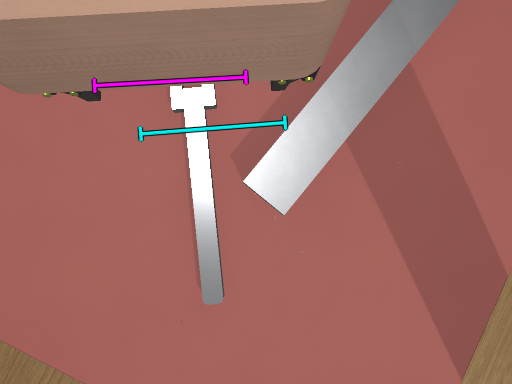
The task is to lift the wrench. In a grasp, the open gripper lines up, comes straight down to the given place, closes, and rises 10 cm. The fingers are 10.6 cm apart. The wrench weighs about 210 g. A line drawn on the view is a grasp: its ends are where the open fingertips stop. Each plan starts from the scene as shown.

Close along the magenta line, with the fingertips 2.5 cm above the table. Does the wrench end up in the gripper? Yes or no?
No

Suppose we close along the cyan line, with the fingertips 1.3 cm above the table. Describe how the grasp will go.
A finger hits the steel bar on the way in.

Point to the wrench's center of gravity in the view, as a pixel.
(201, 170)
